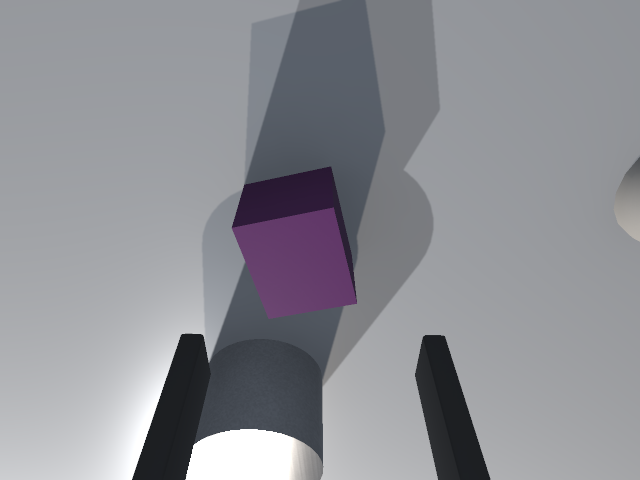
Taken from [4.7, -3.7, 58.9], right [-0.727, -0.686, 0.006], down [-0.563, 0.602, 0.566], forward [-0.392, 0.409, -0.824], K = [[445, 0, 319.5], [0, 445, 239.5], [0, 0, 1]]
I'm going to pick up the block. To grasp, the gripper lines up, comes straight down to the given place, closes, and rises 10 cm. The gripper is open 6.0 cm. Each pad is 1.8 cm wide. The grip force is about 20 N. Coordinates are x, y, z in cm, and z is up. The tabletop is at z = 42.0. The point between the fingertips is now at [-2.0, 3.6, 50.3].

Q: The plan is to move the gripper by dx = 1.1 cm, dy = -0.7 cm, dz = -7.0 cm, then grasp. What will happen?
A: It's held firmly, and lifts cleanly.

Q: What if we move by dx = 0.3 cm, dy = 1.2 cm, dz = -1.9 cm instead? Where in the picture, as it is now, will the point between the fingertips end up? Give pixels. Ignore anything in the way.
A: [283, 321]

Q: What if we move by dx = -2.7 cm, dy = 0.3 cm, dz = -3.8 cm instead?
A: [359, 314]

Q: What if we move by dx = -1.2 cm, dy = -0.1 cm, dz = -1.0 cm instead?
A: [344, 346]

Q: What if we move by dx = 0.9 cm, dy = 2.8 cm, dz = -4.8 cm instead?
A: [248, 283]
